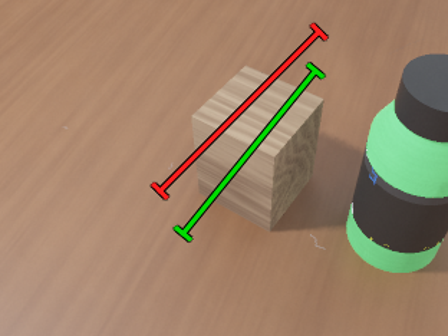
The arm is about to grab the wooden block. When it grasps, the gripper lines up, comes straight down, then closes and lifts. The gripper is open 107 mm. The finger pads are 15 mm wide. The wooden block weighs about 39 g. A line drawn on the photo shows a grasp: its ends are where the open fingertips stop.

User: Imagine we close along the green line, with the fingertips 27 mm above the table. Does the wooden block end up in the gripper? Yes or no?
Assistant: Yes
